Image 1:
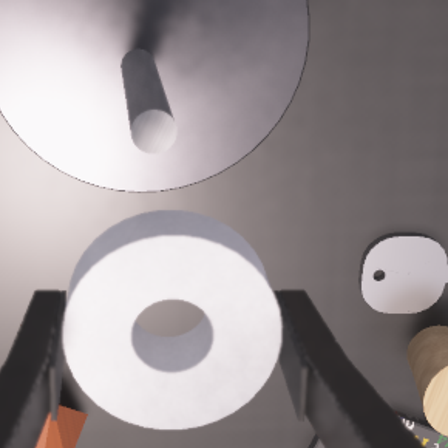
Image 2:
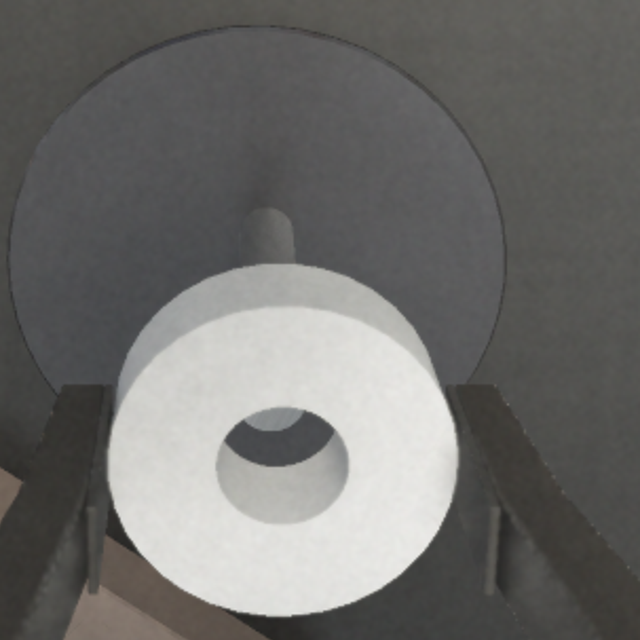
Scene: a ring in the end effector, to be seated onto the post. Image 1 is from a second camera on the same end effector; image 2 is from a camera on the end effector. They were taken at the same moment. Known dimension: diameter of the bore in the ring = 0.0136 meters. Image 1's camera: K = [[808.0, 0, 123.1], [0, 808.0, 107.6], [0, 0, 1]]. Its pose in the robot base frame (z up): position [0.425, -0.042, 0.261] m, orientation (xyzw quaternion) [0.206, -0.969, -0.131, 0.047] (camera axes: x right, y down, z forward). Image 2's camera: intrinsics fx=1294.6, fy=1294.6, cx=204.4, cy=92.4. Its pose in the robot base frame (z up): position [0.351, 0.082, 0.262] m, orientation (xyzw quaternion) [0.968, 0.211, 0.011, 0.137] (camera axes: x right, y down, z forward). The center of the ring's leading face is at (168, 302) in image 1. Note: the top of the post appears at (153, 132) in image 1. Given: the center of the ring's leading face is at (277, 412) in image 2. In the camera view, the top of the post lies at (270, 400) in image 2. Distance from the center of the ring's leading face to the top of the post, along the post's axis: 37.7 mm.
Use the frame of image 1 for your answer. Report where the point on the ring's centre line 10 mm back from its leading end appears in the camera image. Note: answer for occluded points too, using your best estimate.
(171, 333)
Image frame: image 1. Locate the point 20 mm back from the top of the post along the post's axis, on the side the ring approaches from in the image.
(161, 163)
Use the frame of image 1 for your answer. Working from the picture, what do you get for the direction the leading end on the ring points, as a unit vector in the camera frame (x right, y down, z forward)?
[0.00, -0.27, 0.96]
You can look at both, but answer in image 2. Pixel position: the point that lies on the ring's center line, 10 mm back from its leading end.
(282, 462)
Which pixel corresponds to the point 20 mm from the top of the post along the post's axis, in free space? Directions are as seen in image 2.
(272, 478)
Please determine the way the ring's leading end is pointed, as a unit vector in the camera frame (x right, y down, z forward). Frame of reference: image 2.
[0.00, -0.27, 0.96]
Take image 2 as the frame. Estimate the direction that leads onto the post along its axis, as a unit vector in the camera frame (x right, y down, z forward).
[0.04, -0.27, 0.96]
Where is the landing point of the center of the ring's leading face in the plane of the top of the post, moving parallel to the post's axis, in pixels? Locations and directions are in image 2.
(272, 273)
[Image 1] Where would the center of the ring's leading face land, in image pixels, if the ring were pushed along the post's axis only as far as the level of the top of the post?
(153, 216)
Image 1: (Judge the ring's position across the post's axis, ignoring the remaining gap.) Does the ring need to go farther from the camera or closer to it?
Closer to the camera, by 19 mm.
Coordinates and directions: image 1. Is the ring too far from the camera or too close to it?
Too far from the camera, by 19 mm.
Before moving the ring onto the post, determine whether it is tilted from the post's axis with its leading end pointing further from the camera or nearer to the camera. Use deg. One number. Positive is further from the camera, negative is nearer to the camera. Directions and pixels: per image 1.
1
